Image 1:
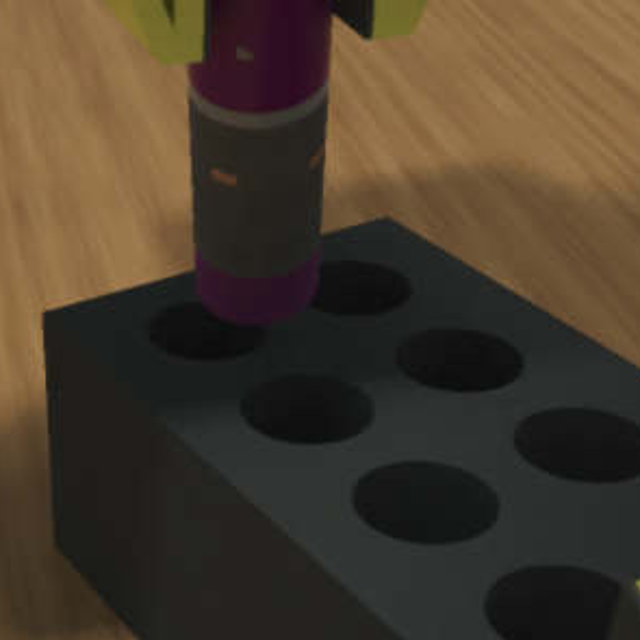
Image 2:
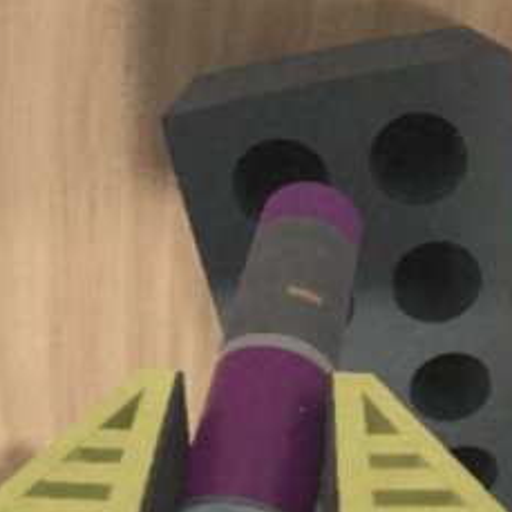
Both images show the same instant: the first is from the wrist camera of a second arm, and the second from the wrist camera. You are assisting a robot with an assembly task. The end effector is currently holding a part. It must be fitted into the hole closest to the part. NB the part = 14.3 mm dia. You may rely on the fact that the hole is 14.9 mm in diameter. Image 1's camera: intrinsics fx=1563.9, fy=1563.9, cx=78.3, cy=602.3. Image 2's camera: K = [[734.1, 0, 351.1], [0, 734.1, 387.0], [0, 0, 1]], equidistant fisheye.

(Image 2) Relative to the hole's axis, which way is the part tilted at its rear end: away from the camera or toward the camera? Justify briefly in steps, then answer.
If it were straight, the part would be seen about 21° from end-on
It's seen about 39° from end-on
Its rear end leans 39 - 21 = 18° away from the camera, so its tip points toward the camera
Final answer: Away
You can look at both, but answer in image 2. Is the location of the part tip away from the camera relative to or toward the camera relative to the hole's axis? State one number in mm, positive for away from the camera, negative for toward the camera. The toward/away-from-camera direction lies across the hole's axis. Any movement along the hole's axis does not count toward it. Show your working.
Image 2: tip at (312, 221), hole at (280, 185)
Image 1: tip at (256, 282), hole at (208, 329)
Let g be the gap along the axis, d the offset away from image 2's camera, and s the offset to the right in image 2
s ≈ 5.0 mm
In image 2 it looks 4.4 mm out along the axis: 0.32 g + 0.95 d - 0.07 s = 4.4
In image 1 it looks 5.5 mm out along the axis: 0.88 g - 0.46 d + 0.13 s = 5.5
Solving: g = 6.9 mm, d = 2.7 mm
Final answer: 2.7
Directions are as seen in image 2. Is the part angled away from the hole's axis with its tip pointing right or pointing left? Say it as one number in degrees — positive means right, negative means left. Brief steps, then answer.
Tip at (312, 221)
30 mm back along its center line: (274, 382)
If it were straight, that would be at (311, 321)
The difference has a component of 33.4 px left
At about 8.96 px/mm, that's 33.4 / 8.96 = 3.7 mm
Its rear end leans asin(3.7 / 30) = 7° that way, so its tip points right
Final answer: 7
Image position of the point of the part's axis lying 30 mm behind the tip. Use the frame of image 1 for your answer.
(258, 71)
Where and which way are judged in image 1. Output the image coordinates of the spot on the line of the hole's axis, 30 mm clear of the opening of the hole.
(213, 83)
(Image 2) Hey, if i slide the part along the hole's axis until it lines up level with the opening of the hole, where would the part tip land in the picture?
(312, 204)
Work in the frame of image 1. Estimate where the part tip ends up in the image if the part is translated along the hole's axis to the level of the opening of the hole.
(254, 334)
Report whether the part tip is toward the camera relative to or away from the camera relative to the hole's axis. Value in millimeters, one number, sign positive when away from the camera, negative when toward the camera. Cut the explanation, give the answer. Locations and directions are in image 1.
-1.1
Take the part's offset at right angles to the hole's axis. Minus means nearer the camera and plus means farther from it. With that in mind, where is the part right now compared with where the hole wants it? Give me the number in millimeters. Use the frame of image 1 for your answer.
-1.1 mm
